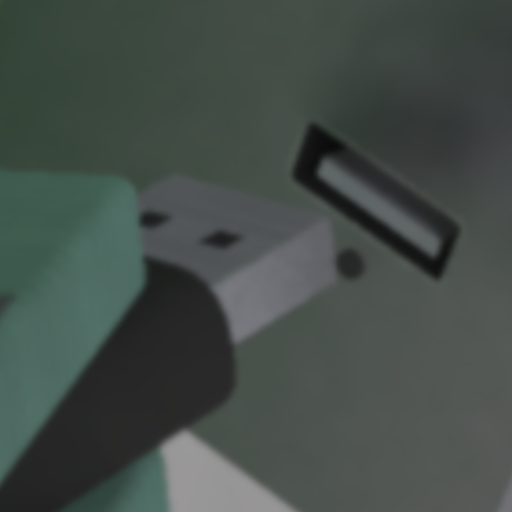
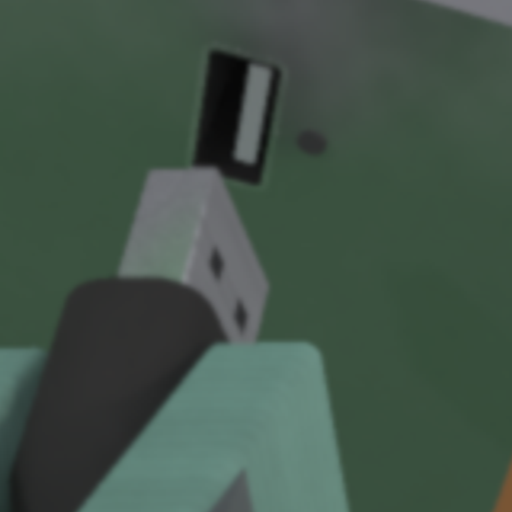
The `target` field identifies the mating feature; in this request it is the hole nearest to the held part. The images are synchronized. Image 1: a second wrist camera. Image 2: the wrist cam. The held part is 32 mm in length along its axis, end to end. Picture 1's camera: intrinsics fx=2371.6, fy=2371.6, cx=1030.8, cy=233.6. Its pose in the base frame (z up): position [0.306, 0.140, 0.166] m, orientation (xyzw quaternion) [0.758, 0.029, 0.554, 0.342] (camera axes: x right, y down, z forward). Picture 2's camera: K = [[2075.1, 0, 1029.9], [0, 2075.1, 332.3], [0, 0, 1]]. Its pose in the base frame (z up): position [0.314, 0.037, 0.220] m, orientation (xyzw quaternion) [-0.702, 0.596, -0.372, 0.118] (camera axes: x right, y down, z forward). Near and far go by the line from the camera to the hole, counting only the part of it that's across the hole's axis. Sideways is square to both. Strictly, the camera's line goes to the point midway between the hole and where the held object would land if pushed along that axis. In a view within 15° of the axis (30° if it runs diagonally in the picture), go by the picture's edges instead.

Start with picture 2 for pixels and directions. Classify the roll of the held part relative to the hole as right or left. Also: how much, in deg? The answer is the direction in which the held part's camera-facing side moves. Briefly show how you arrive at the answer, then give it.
Across its tip, its midline runs from (177, 230) to (245, 227)
Matched to the hole, that would run from (176, 221) to (246, 235)
So it's rolled about 23° left
So: 23 degrees left

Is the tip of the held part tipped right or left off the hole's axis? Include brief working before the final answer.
Tip at (211, 228)
10 mm back along its center line: (180, 342)
If it were straight, that would be at (169, 339)
The difference has a component of 12.0 px right
At about 16.61 px/mm, that's 12.0 / 16.61 = 0.7 mm
Its rear end leans asin(0.7 / 10) = 4° that way, so its tip points left
So: Left

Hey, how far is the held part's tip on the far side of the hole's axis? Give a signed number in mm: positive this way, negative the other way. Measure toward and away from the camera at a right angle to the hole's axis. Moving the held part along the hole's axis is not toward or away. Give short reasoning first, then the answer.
Picture 2: tip at (211, 228), hole at (236, 119)
Picture 1: tip at (256, 226), hole at (375, 201)
Let g be the gap along the axis, d the offset away from picture 2's camera, and s the offset to the right in picture 2
s ≈ 1.0 mm
In picture 2 it looks 7.5 mm out along the axis: 0.73 g + 0.68 d = 7.5
In picture 1 it looks -2.0 mm across the axis (down is positive): -0.9 d + 0.44 s = -2.0
Solving: g = 7.7 mm, d = 2.7 mm
So: 2.7

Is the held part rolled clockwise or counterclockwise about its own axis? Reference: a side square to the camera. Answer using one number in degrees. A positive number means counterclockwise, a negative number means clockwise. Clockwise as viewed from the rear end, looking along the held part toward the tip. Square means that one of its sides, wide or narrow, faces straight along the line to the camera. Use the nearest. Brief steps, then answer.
Across its tip, its midline runs from (177, 230) to (245, 227)
Square to the camera, that would run from (176, 219) to (245, 237)
So it's rolled about 26° counterclockwise
So: 26
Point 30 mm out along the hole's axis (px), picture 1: (17, 386)
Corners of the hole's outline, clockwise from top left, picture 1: (310, 118), (462, 225), (439, 283), (289, 177)
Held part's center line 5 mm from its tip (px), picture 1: (198, 259)
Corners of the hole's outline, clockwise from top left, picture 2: (209, 46), (282, 67), (260, 187), (191, 168)
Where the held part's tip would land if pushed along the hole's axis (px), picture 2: (241, 149)
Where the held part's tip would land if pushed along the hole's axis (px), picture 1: (337, 185)
